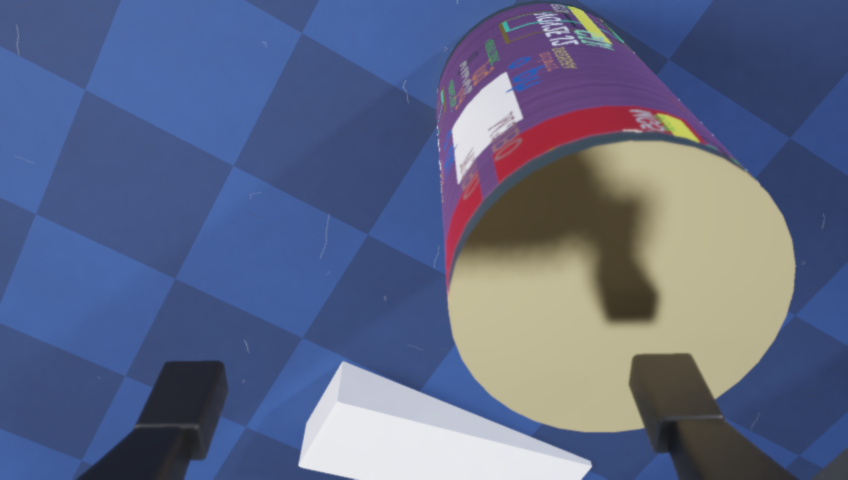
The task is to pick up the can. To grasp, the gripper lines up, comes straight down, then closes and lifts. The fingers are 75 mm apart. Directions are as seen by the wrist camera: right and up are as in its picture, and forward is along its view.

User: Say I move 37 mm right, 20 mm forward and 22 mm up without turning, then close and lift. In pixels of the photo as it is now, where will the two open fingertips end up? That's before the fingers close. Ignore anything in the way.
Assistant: [426, 254] and [780, 248]

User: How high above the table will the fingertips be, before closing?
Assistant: 104 mm

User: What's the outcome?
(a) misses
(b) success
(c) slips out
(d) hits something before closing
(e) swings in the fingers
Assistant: b
